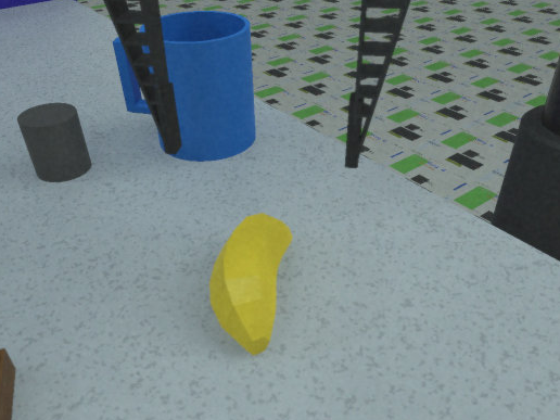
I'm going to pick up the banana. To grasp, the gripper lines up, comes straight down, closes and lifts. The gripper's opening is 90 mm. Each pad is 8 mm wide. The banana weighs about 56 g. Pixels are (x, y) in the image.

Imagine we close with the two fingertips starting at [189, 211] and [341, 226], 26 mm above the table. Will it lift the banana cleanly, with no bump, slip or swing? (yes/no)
no
